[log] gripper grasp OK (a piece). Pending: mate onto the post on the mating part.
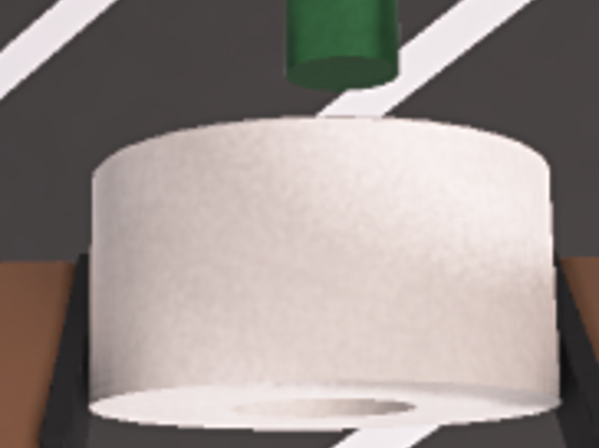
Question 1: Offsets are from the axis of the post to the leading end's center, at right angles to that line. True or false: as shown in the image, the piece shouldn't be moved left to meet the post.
True
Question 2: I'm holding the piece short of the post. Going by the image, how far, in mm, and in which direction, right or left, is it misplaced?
2 mm, left
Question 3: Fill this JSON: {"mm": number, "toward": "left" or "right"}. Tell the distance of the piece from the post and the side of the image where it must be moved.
{"mm": 2, "toward": "right"}
